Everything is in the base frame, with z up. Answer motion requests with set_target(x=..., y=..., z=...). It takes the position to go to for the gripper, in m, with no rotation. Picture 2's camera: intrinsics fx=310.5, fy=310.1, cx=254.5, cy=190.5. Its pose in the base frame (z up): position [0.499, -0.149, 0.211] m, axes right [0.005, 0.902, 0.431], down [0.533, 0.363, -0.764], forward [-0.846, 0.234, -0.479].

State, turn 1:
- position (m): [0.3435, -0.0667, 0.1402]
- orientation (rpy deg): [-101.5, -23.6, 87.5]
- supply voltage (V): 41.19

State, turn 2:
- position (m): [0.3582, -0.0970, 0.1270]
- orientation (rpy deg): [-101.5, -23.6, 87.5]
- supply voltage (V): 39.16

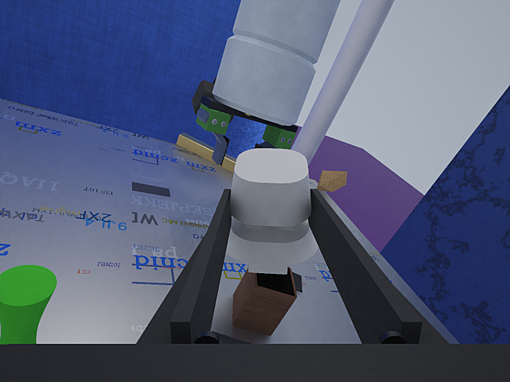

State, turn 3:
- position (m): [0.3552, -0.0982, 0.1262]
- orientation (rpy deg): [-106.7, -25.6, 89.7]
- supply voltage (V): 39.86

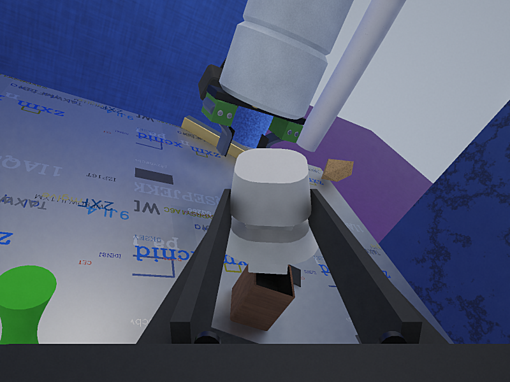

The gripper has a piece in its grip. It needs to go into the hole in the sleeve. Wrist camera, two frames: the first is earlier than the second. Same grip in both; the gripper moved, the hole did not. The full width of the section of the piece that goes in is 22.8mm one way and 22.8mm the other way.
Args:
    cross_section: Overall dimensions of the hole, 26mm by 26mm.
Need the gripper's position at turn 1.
[0.3435, -0.0667, 0.1402]
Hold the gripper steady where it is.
set_target(x=0.3552, y=-0.0982, z=0.1262)
